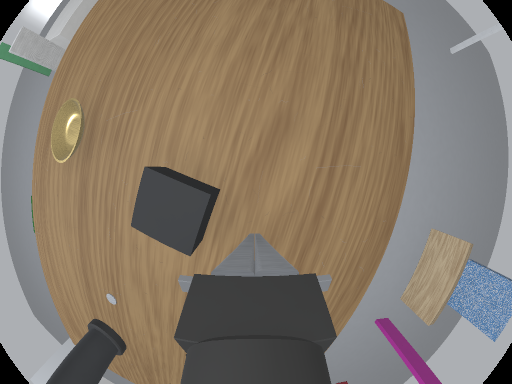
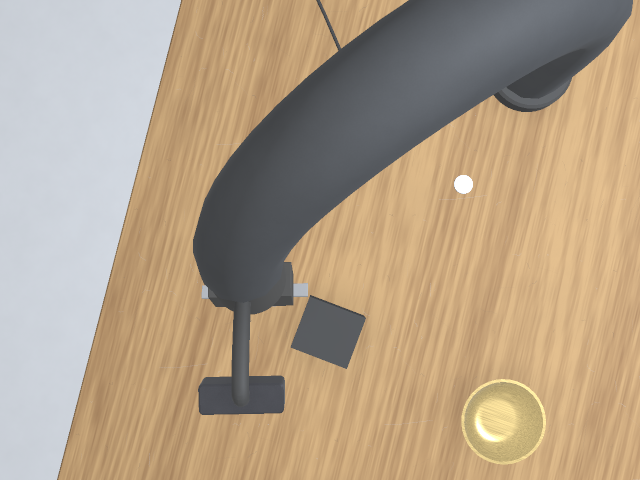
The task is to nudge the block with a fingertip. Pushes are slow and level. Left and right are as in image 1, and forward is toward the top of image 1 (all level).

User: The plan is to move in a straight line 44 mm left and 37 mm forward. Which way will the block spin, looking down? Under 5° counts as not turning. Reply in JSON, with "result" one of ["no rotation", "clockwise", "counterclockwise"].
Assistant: {"result": "counterclockwise"}
